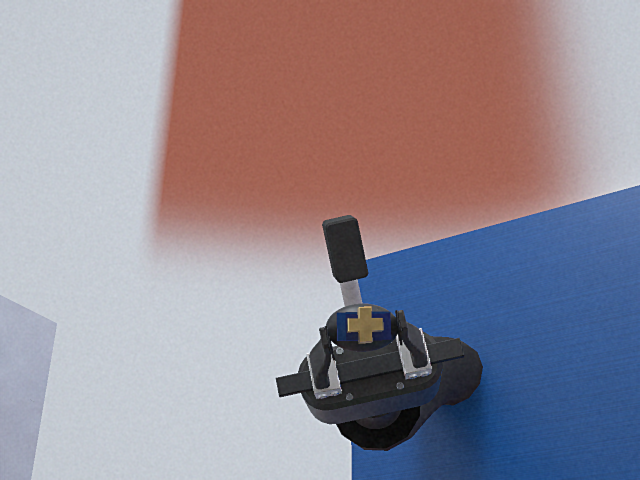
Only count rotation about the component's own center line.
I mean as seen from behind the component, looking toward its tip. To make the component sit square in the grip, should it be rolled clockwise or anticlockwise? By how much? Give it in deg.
11 degrees clockwise
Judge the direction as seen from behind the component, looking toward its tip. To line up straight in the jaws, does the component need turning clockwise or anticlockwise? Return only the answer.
clockwise
